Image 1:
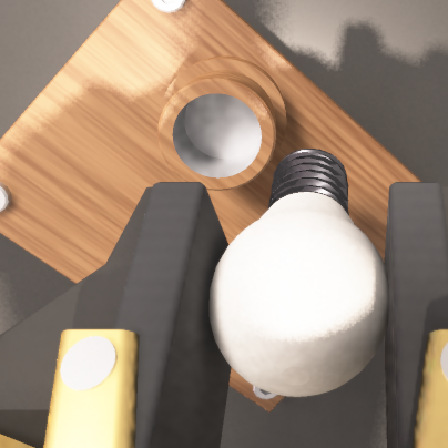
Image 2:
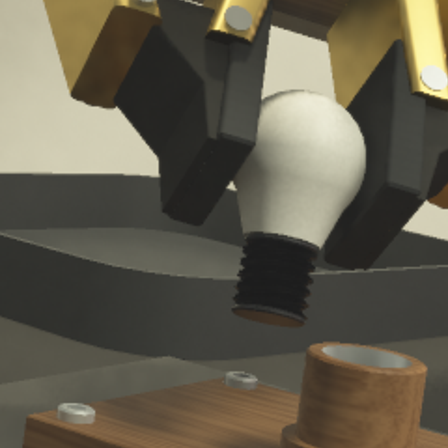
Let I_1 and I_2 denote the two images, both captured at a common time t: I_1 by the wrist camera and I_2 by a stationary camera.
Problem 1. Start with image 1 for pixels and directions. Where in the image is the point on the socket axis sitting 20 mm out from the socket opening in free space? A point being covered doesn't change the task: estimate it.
(202, 171)
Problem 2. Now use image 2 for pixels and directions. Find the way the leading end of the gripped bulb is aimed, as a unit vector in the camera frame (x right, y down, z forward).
[-0.19, 0.93, -0.30]
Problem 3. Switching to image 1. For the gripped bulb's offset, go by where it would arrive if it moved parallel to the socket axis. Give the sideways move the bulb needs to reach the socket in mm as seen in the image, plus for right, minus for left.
-14.3 mm
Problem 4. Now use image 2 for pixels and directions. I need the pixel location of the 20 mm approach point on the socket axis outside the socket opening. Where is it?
(385, 224)
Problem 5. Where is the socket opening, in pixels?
(367, 356)
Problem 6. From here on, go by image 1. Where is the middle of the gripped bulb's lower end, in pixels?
(311, 178)
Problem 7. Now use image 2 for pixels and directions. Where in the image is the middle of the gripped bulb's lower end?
(267, 318)
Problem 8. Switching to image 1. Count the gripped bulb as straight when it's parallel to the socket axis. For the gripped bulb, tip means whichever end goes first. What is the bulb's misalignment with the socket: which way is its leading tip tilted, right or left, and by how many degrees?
Right, 7 degrees
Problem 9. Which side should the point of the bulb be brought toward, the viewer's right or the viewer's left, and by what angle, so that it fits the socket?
The viewer's left, 7°
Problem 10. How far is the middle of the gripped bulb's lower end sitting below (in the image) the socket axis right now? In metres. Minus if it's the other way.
0.0067
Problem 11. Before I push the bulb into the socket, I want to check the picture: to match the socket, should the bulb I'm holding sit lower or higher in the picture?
higher
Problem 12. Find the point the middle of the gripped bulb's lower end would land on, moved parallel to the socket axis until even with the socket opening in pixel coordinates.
(309, 173)
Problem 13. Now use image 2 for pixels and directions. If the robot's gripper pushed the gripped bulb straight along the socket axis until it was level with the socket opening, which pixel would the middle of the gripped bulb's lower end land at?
(265, 337)
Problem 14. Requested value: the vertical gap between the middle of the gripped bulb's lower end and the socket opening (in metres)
0.0028 m
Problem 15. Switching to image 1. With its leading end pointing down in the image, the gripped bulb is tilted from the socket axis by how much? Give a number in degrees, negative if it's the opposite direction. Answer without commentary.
-18
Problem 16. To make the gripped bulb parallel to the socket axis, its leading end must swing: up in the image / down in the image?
Down
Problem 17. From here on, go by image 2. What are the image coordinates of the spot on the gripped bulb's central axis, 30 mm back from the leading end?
(302, 130)
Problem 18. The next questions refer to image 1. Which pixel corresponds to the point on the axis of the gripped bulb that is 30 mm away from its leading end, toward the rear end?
(299, 329)
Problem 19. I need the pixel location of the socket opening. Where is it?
(217, 136)
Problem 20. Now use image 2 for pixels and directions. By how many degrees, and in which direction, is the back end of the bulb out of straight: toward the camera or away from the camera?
19°, away from the camera
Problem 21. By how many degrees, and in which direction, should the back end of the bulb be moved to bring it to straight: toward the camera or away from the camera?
19°, toward the camera
